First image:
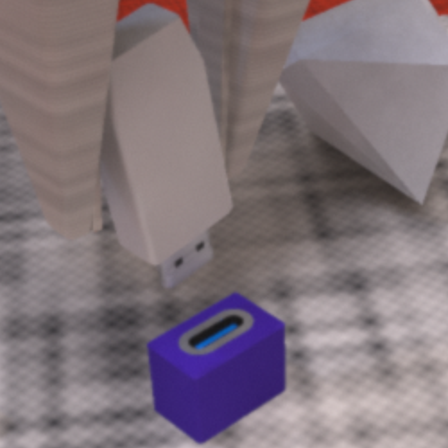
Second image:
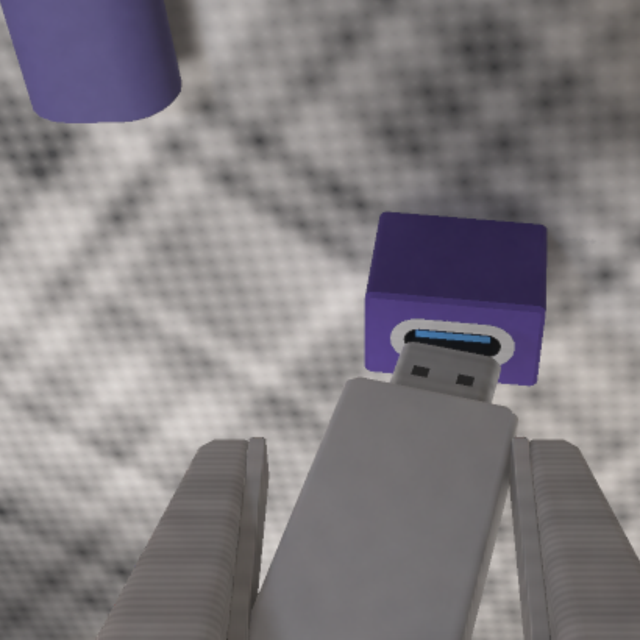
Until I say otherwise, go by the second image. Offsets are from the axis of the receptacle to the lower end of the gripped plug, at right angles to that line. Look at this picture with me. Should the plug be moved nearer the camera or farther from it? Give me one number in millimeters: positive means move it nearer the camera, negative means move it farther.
-5 mm

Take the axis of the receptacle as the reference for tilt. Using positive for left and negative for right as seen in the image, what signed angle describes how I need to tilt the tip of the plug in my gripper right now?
9°
